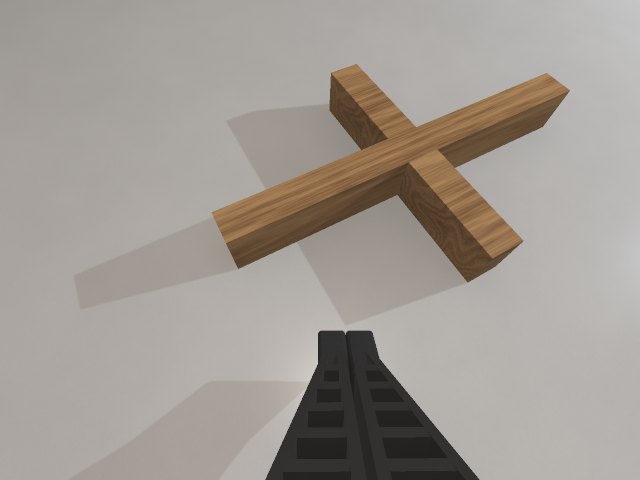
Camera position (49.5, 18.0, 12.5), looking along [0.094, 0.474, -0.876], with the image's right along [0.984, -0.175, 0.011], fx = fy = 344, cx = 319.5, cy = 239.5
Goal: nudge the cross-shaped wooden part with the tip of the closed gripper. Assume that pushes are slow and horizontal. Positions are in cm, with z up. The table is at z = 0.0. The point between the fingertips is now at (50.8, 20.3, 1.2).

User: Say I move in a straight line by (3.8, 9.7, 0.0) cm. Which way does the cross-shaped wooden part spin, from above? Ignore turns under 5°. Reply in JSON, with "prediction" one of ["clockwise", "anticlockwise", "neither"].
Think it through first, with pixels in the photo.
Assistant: The push goes from (344, 343) to (380, 121).
In the photo, it goes mostly up.
The center of mass is at (406, 162).
The push's line passes left of the center of mass.
Pushing up, left of the center of mass, turns it clockwise.
Answer: {"prediction": "clockwise"}

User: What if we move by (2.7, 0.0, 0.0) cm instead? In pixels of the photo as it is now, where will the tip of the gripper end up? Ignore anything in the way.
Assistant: (424, 329)
